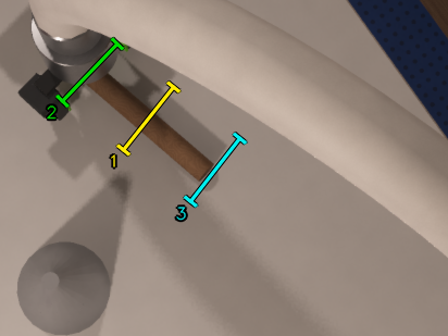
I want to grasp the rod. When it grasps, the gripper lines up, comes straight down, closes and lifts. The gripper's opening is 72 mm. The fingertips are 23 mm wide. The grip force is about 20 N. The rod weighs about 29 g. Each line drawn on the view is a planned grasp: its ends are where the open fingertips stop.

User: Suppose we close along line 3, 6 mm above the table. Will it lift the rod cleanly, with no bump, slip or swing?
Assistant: Yes.
